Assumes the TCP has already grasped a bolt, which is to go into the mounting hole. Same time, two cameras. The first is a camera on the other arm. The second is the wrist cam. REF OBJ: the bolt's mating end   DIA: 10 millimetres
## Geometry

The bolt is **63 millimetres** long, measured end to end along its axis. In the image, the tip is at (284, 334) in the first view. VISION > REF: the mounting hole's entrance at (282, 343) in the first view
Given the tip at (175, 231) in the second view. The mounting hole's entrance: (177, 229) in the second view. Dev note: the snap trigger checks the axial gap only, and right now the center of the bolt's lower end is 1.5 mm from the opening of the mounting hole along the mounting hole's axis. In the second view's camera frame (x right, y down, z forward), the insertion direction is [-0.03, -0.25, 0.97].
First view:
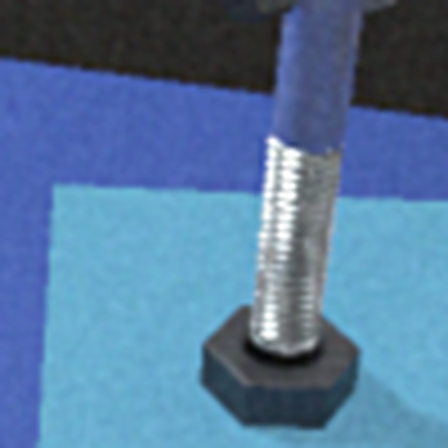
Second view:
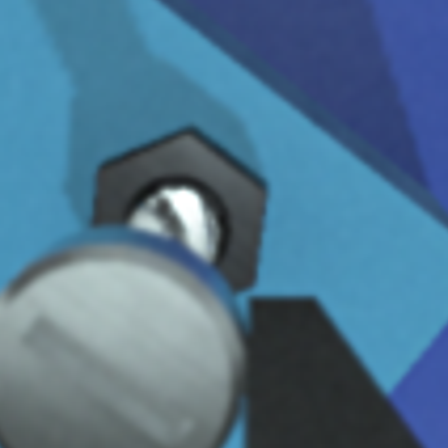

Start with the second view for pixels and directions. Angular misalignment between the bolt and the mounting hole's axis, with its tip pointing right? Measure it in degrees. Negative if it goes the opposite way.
0
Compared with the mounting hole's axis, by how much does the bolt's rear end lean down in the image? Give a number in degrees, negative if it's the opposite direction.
0
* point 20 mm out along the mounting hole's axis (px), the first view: (297, 224)
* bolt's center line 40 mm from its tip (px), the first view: (314, 81)
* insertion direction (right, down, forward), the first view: [-0.08, 0.80, 0.59]
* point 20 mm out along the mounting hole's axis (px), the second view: (162, 261)
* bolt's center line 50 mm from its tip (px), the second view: (127, 337)
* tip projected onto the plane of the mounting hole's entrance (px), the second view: (176, 229)
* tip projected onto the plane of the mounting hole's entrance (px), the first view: (283, 343)
